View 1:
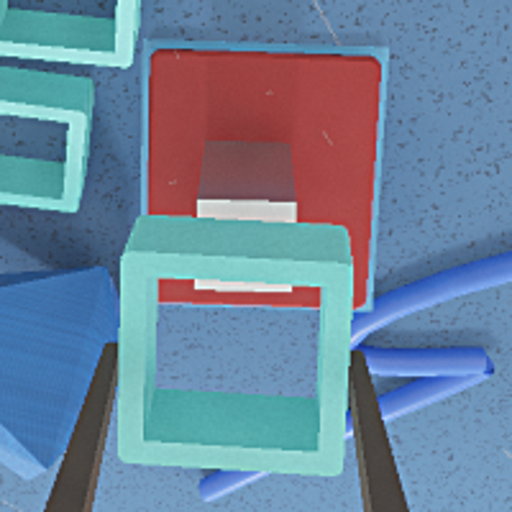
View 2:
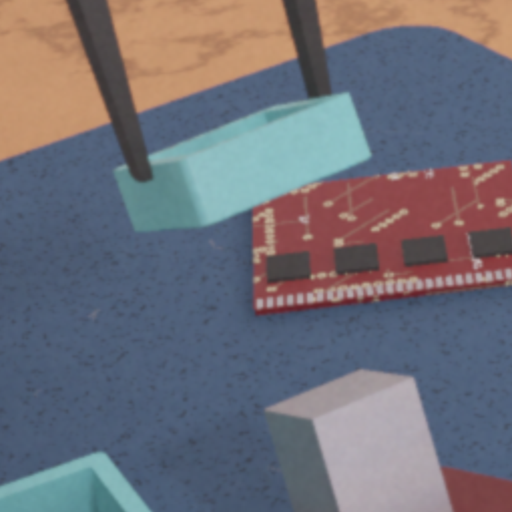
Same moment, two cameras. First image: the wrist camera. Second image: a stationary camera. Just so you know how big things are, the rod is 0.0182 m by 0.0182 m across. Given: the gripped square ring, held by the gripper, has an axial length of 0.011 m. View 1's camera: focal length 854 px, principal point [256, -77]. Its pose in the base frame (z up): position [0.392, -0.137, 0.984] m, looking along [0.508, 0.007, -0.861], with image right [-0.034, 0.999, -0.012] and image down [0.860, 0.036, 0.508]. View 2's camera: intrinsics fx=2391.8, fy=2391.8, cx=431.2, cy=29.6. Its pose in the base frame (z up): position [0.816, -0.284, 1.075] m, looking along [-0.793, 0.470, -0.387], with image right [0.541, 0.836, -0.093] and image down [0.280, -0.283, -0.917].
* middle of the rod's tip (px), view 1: [244, 246]
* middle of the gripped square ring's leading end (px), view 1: [238, 318]
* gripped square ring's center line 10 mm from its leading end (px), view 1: [233, 361]
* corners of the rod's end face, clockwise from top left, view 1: [197, 199], [296, 202], [291, 292], [194, 289]
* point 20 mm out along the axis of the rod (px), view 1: [243, 313]
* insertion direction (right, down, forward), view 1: [0.00, -0.18, 0.98]
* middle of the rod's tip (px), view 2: [337, 393]
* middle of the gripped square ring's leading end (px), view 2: [251, 195]
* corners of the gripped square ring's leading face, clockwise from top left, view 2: [133, 233], [294, 166], [374, 156], [204, 227]
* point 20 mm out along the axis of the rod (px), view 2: [301, 273]
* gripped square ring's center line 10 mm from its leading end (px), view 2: [230, 136]
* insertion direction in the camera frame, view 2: [0.28, 0.96, 0.09]
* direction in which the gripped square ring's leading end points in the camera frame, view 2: [0.33, 0.94, 0.06]
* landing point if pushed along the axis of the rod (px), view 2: [310, 391]
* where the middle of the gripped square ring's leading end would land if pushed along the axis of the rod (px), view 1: [241, 205]
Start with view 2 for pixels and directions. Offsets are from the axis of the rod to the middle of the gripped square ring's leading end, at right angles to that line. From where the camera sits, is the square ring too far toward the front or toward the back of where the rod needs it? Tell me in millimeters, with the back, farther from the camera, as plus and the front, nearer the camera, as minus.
+7.2 mm
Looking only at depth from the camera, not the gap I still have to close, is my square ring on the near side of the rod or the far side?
It's on the far side.
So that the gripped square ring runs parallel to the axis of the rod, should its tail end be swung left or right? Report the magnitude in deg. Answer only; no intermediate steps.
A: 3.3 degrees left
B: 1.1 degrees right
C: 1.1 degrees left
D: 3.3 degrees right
D
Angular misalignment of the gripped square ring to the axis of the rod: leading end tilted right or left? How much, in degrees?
right, 3.3 degrees
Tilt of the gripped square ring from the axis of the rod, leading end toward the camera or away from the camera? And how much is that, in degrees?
toward, 1.5 degrees
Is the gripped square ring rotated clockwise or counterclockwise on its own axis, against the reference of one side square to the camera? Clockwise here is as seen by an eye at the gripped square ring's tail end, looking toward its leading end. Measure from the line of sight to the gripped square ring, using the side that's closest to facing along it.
counterclockwise
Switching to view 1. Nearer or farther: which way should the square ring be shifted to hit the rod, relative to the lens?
Farther
